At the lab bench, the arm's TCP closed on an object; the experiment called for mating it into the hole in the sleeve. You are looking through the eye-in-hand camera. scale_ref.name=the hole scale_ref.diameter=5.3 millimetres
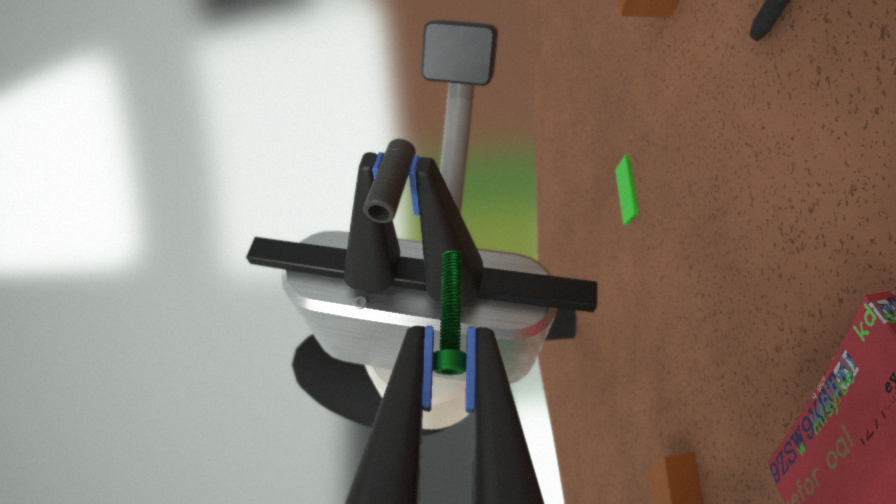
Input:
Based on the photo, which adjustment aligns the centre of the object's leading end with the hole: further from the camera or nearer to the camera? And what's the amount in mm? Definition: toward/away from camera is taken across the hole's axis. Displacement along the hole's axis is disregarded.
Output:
nearer, 7.0 mm
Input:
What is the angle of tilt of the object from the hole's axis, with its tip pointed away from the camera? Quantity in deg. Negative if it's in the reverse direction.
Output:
-8.4
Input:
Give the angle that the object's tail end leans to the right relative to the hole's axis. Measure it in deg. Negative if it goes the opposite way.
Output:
+9.9
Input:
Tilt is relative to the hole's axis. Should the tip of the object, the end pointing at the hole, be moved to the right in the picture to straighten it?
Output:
Yes
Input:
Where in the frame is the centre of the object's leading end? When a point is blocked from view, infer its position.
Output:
[452, 254]
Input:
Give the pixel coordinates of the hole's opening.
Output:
[378, 212]
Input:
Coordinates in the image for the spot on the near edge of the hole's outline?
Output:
[380, 205]
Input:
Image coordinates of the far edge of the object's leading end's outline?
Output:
[450, 259]
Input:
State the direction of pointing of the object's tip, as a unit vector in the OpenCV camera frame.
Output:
[0.03, -0.88, 0.48]
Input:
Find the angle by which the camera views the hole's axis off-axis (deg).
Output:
49.9°
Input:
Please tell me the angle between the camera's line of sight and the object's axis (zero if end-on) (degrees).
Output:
62.2°
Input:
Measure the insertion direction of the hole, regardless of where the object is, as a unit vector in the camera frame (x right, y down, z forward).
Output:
[0.17, -0.77, 0.62]
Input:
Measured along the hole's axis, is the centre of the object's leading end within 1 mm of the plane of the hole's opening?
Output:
yes
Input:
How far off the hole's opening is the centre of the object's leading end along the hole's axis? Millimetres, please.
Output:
0.9 mm
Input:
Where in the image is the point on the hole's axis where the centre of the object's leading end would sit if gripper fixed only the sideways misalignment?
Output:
[377, 215]
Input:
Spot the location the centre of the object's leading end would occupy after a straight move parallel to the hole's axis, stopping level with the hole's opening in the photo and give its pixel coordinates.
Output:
[452, 252]
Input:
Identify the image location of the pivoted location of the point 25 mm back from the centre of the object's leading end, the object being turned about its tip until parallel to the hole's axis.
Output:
[434, 343]
